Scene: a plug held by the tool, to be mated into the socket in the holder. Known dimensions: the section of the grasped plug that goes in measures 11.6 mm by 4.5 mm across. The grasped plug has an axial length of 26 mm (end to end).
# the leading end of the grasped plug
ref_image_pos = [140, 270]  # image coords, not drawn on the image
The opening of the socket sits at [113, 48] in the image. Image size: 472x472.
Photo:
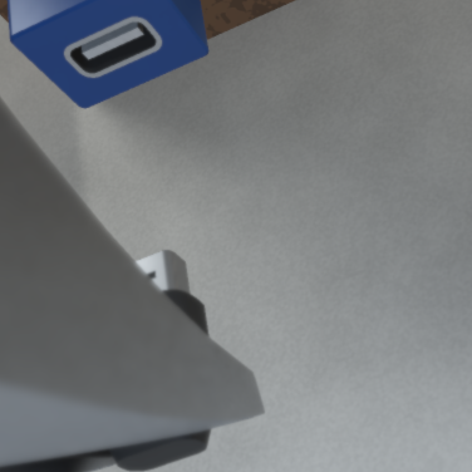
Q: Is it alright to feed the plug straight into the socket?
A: Yes. It's lined up and straight, so slide it straight in.
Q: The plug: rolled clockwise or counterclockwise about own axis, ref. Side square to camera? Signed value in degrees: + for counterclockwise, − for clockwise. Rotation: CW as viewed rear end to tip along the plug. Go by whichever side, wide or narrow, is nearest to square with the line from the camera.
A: 32
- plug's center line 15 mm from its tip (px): [152, 374]
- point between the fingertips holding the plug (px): [187, 419]
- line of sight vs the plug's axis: 56°
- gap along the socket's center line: 37 mm
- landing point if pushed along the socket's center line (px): [113, 48]
